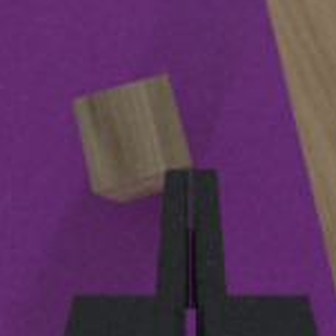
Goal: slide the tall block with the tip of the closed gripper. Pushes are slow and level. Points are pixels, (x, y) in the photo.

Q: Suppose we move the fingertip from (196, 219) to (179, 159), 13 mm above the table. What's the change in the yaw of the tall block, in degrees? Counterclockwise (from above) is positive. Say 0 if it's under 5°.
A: 31
